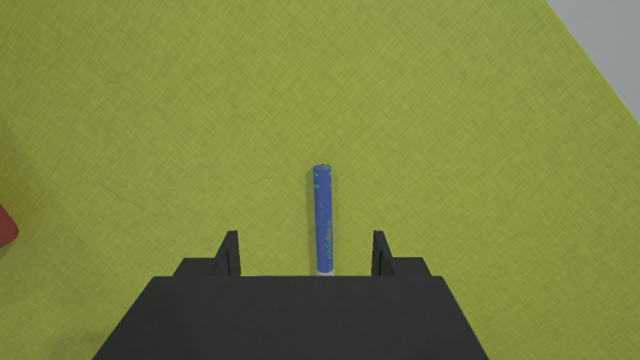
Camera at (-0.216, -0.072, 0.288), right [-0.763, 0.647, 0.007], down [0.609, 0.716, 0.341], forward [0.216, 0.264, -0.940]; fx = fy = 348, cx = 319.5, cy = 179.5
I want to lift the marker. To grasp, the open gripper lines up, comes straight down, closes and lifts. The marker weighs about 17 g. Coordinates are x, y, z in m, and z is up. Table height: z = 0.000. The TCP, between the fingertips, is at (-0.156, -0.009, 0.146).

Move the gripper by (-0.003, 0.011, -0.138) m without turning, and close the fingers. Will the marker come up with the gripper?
Yes.

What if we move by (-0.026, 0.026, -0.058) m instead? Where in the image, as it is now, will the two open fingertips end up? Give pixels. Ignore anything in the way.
(317, 206) and (415, 206)

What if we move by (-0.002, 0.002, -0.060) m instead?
(264, 200) and (362, 200)
